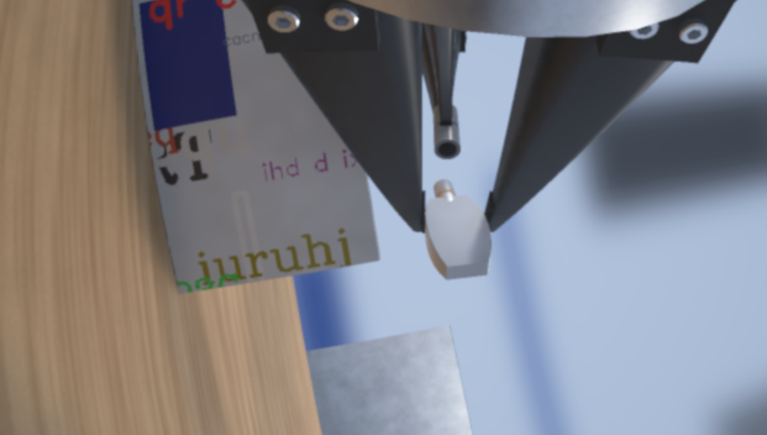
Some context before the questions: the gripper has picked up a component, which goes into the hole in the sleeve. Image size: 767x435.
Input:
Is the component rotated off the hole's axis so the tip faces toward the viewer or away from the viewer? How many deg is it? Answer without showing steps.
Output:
6° away
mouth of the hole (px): (447, 149)
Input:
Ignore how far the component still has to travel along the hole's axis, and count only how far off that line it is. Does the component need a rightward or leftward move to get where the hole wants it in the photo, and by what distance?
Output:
Rightward, 2.3 mm
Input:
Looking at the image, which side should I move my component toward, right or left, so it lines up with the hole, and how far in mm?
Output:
Right, 2.3 mm
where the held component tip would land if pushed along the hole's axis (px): (441, 149)
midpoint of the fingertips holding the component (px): (453, 227)
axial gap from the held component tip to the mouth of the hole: 19.4 mm
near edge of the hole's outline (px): (447, 142)
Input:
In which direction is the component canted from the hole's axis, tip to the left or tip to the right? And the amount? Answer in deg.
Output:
9° left
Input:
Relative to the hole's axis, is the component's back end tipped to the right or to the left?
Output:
right
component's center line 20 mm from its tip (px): (454, 225)
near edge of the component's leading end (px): (442, 178)
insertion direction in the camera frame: [0.01, -0.73, 0.68]
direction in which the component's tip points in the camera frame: [-0.14, -0.63, 0.76]
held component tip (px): (442, 186)
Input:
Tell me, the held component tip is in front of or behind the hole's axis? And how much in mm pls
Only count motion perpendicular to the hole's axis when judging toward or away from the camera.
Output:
0.2 mm in front
